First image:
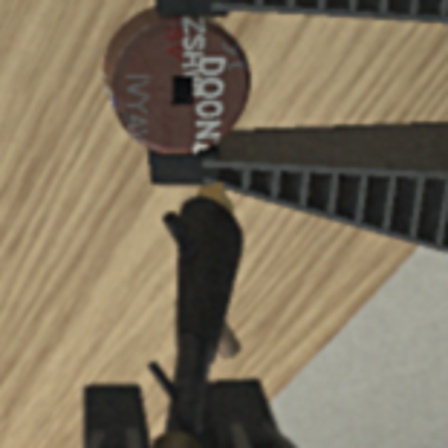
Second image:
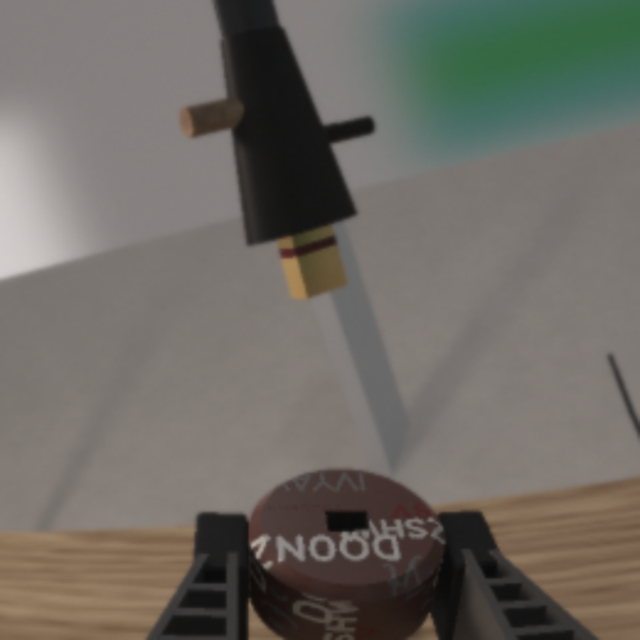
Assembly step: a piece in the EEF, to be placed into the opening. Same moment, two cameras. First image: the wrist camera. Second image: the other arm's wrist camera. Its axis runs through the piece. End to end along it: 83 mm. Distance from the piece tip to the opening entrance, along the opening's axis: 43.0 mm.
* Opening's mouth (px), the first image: [182, 90]
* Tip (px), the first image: [216, 197]
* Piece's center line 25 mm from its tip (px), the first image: [204, 288]
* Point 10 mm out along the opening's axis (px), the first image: [192, 104]
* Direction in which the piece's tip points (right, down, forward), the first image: [0.16, -0.58, 0.80]
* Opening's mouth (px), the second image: [347, 520]
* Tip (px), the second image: [319, 291]
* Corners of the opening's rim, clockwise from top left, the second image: [325, 511], [367, 510], [370, 530], [327, 531]
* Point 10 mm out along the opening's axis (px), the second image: [352, 476]
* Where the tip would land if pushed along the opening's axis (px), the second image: [303, 511]
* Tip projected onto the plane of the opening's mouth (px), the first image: [170, 120]

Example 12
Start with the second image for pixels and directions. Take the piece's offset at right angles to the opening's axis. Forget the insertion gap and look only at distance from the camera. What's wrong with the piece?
Too far from the camera.

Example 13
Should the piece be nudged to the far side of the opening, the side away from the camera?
No

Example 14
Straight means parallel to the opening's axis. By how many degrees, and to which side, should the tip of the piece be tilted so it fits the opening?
19.2° to the left

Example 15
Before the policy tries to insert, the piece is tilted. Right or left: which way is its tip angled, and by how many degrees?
Right, 19.2 degrees

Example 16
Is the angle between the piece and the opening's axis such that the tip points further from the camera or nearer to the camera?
Nearer

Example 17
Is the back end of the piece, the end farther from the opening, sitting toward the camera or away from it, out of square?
Away from it

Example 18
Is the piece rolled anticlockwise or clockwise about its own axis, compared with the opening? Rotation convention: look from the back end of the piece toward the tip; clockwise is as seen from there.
Anticlockwise

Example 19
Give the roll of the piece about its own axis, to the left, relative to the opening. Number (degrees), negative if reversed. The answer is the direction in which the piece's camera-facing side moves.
-27.9
